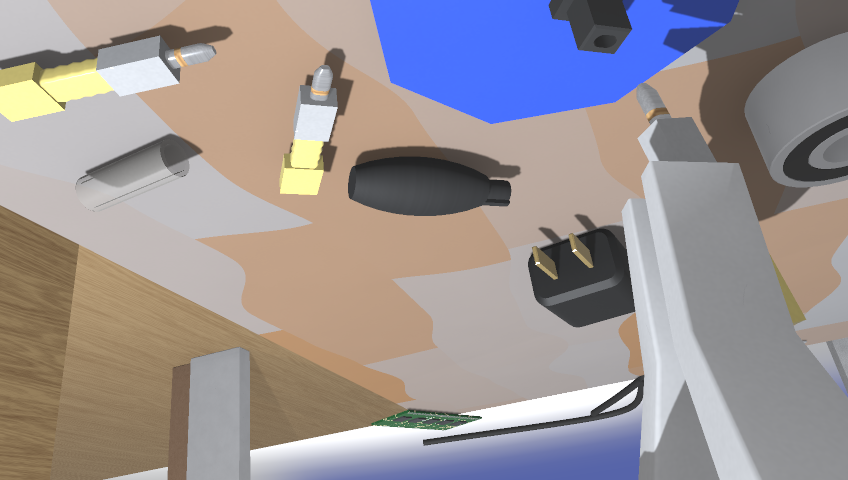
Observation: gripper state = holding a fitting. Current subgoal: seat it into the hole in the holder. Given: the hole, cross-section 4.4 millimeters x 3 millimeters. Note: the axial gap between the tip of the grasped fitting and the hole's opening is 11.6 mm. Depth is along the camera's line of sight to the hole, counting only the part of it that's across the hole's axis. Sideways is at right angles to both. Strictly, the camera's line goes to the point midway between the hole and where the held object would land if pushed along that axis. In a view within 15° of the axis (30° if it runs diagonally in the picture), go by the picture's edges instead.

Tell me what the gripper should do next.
Tilt the fitting's back end 7.5 degrees left and 8.0 degrees towards the camera, pivoting on its tip. Roll it 2.9 degrees counterclockwise, as seen from its back end. Shift the fitting 3.3 mm left. Then slide it straight in.

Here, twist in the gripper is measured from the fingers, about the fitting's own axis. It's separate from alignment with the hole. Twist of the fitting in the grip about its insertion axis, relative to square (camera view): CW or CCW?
CW

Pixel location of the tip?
(641, 85)

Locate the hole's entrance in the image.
(605, 41)

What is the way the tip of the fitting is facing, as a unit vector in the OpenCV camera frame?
[-0.30, -0.88, 0.37]

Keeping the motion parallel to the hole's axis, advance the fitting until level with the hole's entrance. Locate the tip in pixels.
(624, 34)
